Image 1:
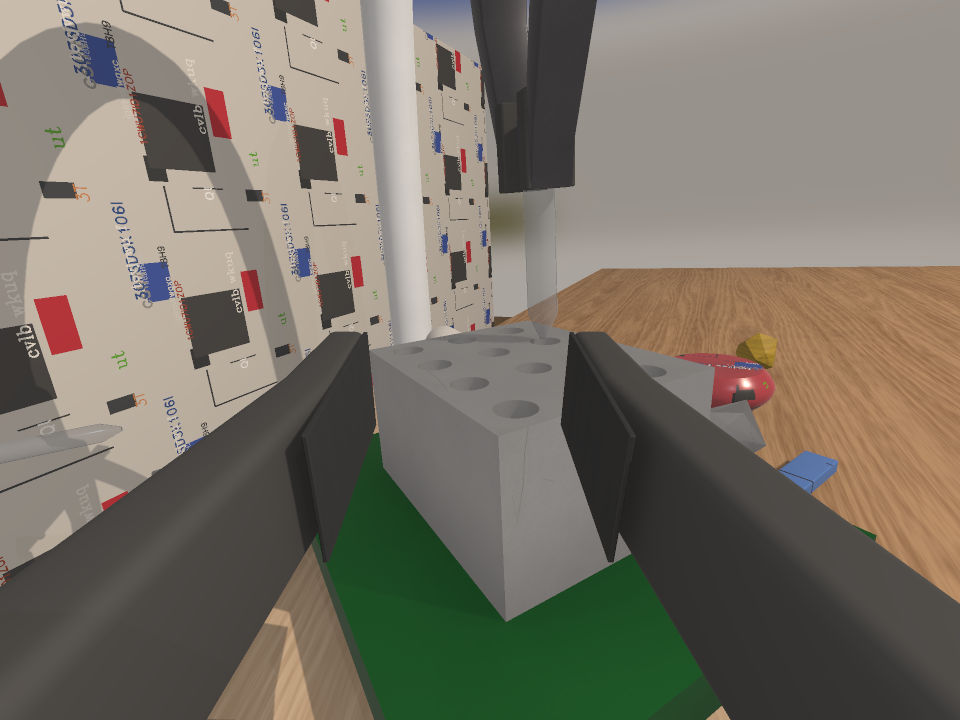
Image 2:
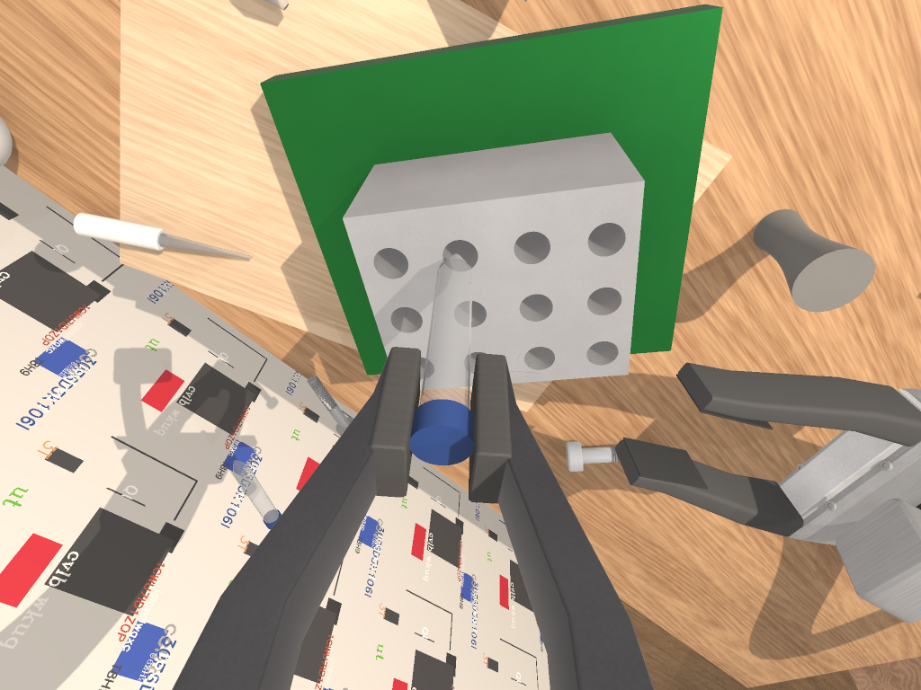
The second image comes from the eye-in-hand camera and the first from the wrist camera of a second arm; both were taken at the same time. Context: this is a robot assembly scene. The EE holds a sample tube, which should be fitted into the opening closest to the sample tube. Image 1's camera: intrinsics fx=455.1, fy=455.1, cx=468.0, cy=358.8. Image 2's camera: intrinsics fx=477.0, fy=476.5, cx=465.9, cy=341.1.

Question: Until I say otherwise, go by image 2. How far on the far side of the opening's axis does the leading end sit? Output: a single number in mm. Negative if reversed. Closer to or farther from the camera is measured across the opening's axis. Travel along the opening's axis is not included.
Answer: +0.2
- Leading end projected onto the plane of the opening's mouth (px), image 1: (543, 340)
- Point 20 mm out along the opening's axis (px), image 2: (457, 282)
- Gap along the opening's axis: 1.1 mm
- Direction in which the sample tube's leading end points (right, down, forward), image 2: [0.02, -0.65, 0.76]
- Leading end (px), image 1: (543, 338)
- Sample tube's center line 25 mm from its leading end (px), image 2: (453, 293)
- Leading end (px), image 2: (456, 257)
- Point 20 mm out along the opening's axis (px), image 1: (544, 298)

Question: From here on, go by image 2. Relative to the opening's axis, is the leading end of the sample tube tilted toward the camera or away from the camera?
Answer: Toward
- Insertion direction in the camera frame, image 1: [0.06, 0.96, 0.29]
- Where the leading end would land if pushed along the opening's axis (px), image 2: (456, 256)
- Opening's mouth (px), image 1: (545, 341)
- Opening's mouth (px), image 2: (460, 256)

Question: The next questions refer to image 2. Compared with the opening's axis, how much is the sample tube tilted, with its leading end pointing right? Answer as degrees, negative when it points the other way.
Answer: -1.4

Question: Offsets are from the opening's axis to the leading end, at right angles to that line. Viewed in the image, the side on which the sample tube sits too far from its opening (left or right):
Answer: Left

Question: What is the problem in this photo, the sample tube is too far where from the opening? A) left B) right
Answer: A

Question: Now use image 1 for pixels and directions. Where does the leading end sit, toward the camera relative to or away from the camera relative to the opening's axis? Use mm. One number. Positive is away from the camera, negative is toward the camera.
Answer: +1.3
